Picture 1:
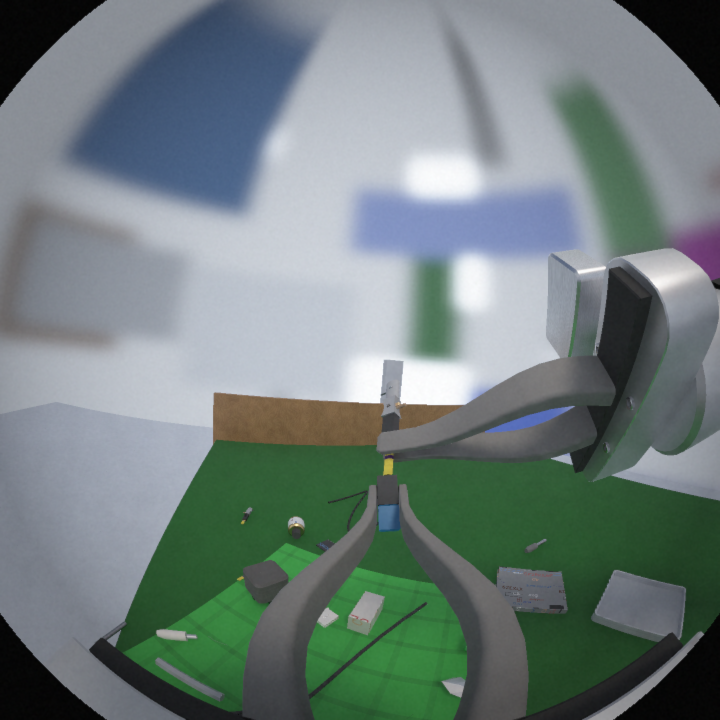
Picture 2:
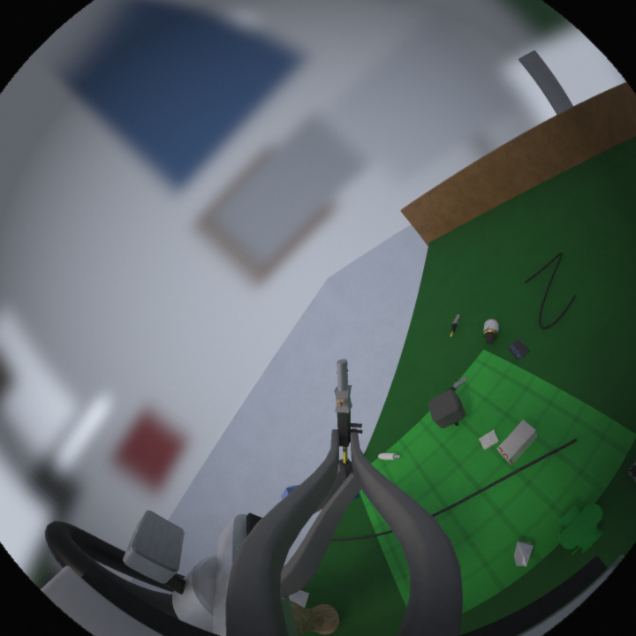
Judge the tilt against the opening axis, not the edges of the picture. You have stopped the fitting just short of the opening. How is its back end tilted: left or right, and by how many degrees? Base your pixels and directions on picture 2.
Right, 8°
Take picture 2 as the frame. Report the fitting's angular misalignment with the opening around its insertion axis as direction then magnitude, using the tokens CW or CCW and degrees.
CW 35
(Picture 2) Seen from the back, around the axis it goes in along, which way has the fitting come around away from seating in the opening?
Clockwise
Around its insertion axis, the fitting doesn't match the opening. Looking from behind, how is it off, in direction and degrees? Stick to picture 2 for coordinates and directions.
Clockwise by 35°
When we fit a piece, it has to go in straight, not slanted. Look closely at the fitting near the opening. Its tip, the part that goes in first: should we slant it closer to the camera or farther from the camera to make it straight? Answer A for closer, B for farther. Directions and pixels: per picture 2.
A
